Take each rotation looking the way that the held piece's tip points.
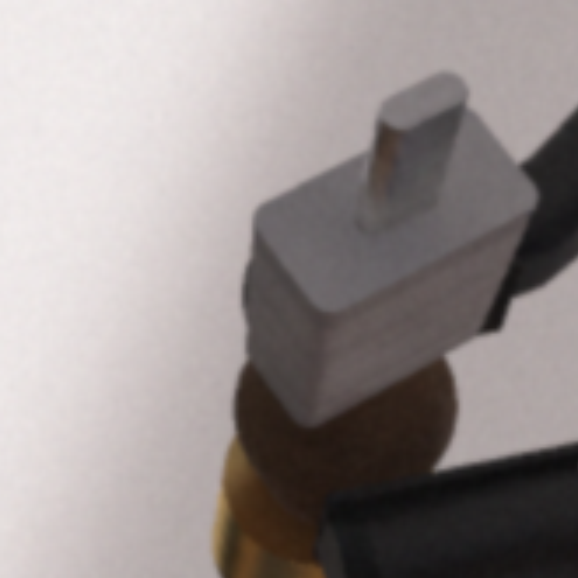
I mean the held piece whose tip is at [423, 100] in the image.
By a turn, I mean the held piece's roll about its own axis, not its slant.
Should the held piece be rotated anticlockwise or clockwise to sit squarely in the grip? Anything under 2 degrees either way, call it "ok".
Anticlockwise
